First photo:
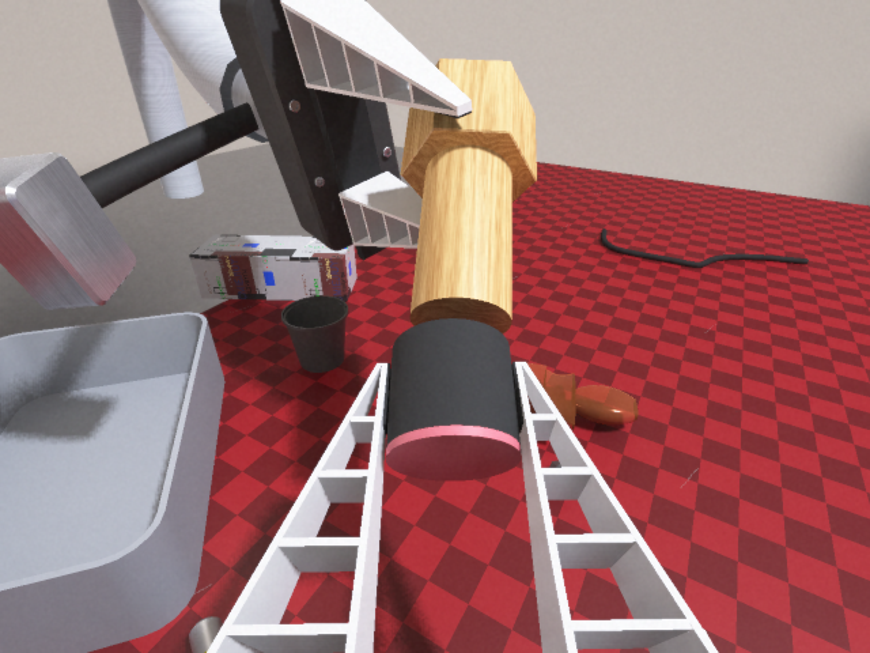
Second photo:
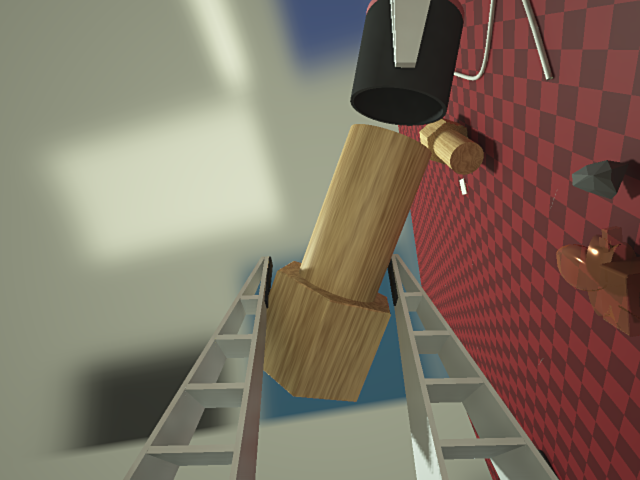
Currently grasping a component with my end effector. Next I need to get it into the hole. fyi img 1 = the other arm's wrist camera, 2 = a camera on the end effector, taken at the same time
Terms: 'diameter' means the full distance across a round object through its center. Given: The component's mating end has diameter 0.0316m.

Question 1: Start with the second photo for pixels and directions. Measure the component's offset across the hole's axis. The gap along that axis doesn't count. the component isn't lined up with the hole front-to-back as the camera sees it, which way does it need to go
forward, toward the camera
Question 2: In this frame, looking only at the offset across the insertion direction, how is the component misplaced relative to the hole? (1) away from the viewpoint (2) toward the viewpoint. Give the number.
1
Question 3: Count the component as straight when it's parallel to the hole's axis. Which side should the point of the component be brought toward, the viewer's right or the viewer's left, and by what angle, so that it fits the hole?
The viewer's left, 10°
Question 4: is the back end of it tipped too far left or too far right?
left
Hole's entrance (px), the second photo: (397, 108)
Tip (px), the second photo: (390, 141)
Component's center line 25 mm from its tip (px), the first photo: (464, 254)
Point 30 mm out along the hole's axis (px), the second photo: (381, 189)
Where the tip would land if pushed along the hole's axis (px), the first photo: (461, 352)
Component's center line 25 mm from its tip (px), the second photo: (366, 204)
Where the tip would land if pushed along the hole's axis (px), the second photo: (396, 111)
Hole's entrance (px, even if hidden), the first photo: (450, 352)
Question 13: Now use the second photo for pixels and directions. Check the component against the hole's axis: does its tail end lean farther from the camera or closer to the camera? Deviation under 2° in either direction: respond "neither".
Farther
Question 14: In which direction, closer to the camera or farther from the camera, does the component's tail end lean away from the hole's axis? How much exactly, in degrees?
4° farther
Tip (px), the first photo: (460, 321)
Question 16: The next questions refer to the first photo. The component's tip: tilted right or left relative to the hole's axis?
Left
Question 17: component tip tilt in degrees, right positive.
-5
